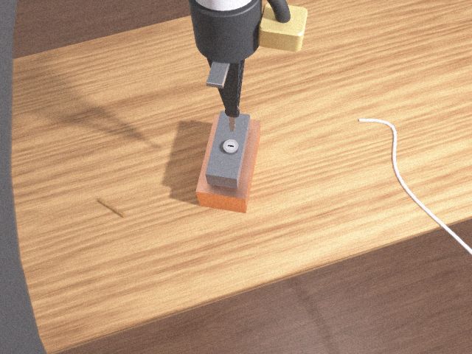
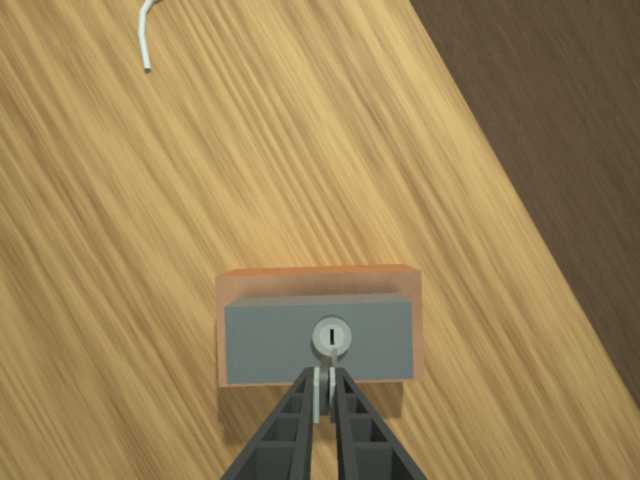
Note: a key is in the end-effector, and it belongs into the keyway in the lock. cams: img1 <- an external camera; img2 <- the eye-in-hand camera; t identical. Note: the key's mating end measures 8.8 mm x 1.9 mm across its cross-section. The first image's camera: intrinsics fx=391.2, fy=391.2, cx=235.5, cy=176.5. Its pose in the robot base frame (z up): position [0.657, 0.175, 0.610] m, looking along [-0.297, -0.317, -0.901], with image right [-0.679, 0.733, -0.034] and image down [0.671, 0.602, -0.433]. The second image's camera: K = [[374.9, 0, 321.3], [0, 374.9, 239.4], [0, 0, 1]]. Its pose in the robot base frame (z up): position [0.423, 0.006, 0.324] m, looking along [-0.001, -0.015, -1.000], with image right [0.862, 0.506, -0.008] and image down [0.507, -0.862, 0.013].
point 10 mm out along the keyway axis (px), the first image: (230, 142)
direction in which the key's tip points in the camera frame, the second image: [0.12, 0.05, 0.99]
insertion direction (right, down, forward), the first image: [0.03, 0.43, 0.90]
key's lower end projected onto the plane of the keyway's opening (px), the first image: (232, 146)
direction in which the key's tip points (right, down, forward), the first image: [-0.05, 0.51, 0.86]
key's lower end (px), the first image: (231, 131)
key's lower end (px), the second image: (335, 355)
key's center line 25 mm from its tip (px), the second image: (330, 371)
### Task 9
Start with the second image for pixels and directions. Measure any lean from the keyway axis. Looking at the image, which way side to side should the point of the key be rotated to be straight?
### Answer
Left
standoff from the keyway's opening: 43 mm
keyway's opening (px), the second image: (332, 336)
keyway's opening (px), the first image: (230, 145)
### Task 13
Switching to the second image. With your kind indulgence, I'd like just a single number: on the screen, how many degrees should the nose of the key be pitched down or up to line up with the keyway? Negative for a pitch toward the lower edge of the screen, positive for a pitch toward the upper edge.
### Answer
+4°
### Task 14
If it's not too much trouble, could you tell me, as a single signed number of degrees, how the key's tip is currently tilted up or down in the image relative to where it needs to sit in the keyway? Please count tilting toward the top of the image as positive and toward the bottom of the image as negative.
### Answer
-4°
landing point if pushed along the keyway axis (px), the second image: (333, 332)
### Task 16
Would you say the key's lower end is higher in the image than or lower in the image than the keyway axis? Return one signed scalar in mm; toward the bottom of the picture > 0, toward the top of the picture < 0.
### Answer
-3
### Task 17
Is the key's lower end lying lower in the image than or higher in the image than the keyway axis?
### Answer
higher
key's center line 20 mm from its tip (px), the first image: (231, 122)
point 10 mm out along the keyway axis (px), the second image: (332, 341)
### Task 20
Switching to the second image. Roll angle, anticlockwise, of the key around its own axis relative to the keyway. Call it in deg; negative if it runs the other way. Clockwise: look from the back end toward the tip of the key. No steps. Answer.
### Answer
-2
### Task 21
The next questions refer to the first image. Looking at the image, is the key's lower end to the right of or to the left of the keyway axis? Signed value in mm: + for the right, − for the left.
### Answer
2
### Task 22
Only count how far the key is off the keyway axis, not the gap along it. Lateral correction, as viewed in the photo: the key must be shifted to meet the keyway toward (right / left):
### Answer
Left
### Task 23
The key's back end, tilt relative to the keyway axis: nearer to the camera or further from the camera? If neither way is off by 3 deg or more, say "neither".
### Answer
further
